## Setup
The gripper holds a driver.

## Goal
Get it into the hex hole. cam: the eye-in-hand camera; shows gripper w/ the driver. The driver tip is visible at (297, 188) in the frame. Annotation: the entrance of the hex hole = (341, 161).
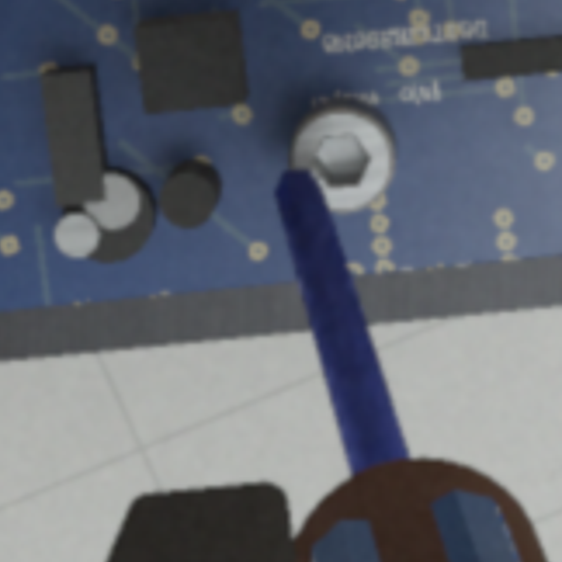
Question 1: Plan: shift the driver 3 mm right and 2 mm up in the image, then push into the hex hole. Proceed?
Not yet. Tilt the driver's rear end 8.6° left and 4.5° up in the image, pivoting on its tip. Then make that move, and slide it straight in.
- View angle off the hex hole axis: 11.1°
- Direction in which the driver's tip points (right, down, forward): [-0.13, -0.23, 0.96]
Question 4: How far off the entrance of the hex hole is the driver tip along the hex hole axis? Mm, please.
Unclear when looking along the axis: probably 0 to 24 mm. A side view would settle it.
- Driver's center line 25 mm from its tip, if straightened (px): (272, 257)
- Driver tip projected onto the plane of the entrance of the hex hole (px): (300, 180)
